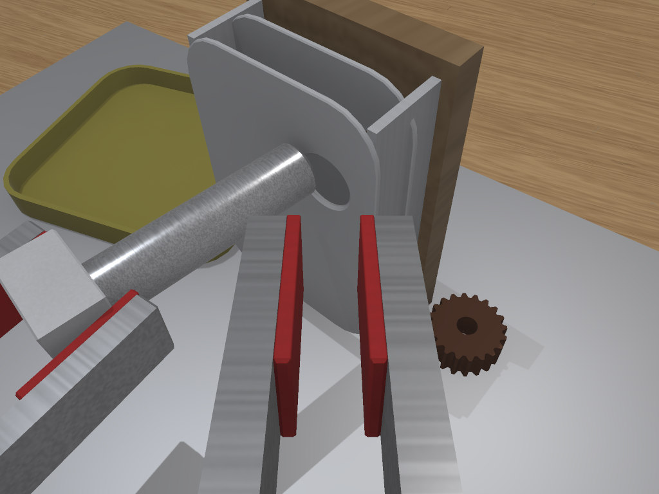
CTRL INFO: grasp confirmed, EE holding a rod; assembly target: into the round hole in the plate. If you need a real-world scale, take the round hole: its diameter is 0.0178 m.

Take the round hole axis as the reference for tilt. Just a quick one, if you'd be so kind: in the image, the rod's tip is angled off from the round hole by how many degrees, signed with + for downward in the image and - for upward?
+6°

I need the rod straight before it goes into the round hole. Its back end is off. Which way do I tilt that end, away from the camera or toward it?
Toward the camera.

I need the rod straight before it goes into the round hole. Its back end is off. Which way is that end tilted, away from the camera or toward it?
Away from the camera.

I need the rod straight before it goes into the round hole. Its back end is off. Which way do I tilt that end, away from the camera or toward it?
Toward the camera.

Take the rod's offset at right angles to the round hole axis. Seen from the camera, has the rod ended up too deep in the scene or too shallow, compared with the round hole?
Too deep

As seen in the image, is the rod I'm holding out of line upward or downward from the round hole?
upward

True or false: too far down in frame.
False
